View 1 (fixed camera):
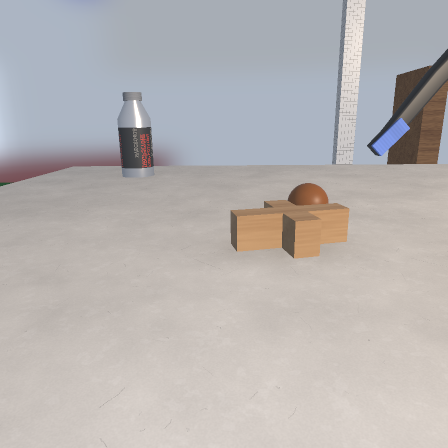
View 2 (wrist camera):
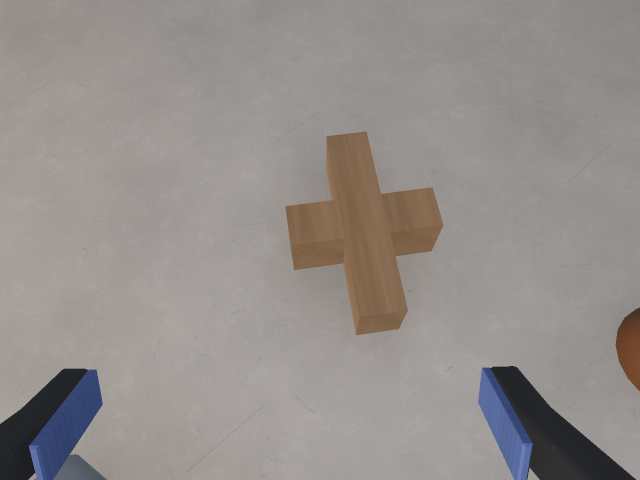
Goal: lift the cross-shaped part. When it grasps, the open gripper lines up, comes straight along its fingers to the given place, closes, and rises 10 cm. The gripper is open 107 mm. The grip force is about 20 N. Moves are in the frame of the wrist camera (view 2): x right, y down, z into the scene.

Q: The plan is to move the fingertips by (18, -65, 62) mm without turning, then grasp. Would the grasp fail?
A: Yes
